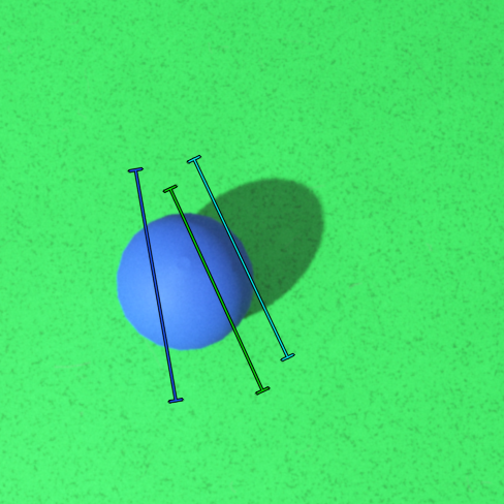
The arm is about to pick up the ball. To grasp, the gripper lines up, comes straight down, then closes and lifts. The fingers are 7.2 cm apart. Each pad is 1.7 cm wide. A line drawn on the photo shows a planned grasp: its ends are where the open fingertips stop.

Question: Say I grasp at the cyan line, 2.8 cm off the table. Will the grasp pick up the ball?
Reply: No.
